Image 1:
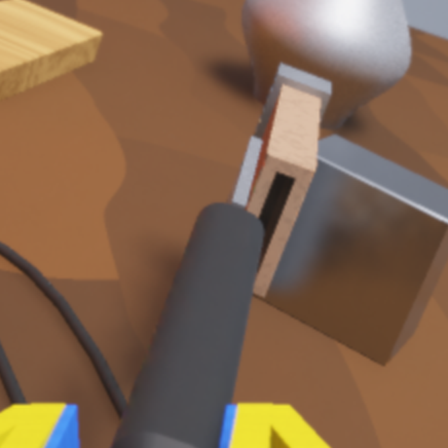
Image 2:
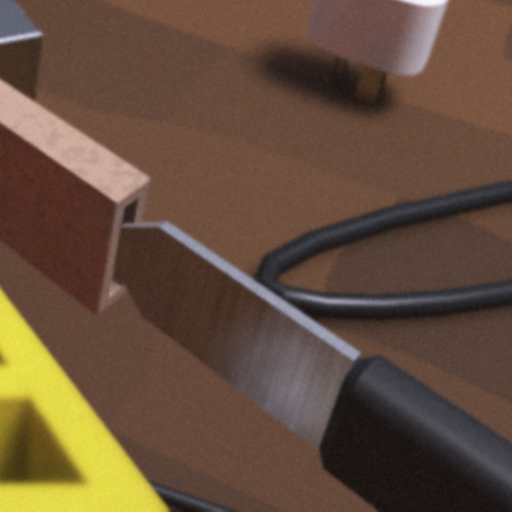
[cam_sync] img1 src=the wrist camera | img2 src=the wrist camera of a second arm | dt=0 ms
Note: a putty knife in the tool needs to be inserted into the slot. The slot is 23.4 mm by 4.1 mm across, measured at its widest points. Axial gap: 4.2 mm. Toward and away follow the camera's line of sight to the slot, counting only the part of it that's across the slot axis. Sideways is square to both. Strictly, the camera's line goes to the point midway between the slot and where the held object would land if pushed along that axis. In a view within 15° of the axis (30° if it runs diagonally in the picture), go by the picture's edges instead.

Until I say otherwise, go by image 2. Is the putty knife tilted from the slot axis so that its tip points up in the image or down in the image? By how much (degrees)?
0°
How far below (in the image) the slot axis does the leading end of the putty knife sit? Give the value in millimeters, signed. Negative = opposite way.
-0.1
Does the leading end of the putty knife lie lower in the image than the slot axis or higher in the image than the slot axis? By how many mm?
higher, 0.1 mm
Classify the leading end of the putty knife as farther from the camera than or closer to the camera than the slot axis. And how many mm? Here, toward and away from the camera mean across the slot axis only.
closer, 12.4 mm
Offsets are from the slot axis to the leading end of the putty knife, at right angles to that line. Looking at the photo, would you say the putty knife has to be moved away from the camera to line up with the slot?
Yes
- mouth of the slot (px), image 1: [265, 227]
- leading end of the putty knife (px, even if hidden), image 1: [240, 177]
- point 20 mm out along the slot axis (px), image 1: [258, 265]
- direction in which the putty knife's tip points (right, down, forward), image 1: [0.03, -0.30, 0.95]
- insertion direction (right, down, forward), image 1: [0.03, -0.30, 0.95]
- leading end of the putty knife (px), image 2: [119, 244]
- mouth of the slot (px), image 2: [123, 248]
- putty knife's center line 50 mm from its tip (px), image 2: [373, 428]
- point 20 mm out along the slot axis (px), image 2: [208, 310]
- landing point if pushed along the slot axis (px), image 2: [101, 232]
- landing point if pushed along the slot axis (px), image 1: [242, 170]
